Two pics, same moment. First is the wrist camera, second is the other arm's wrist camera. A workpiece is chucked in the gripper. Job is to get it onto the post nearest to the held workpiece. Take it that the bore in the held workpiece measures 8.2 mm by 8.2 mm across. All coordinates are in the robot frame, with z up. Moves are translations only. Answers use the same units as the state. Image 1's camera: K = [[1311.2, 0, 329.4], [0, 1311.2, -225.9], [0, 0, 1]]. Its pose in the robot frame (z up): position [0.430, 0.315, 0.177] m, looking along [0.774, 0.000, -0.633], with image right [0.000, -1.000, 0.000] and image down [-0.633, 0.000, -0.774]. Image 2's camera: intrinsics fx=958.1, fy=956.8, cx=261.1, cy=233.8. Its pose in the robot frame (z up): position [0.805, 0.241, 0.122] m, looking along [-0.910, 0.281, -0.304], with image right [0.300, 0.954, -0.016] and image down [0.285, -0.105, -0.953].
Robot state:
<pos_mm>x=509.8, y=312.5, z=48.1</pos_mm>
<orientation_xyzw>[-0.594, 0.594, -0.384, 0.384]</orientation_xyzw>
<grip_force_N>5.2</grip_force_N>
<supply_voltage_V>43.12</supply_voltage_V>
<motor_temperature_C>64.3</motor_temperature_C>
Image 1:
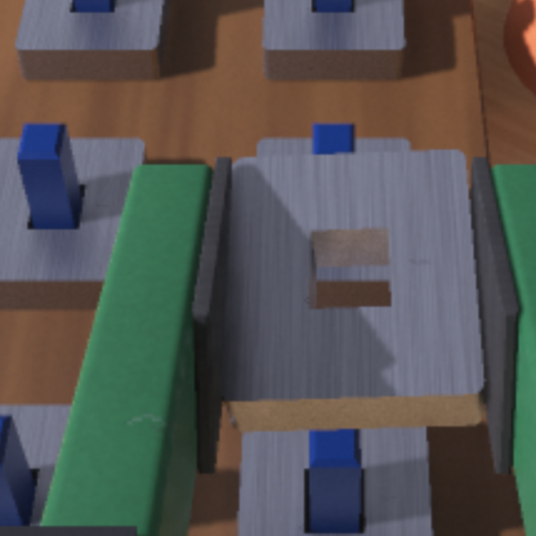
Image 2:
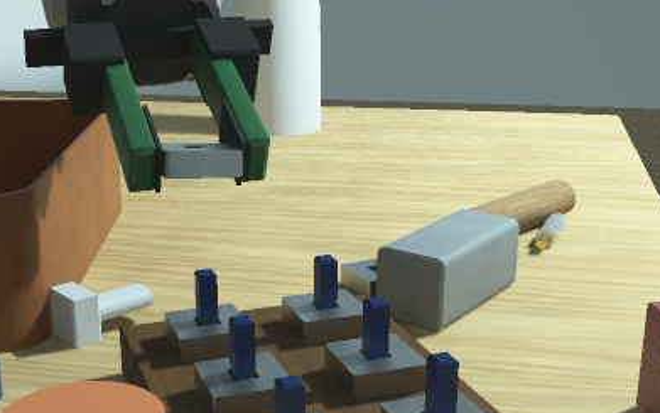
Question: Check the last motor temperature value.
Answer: 64.3 C
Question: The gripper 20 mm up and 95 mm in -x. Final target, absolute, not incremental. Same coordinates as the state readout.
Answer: x=414.8, y=312.5, z=68.1
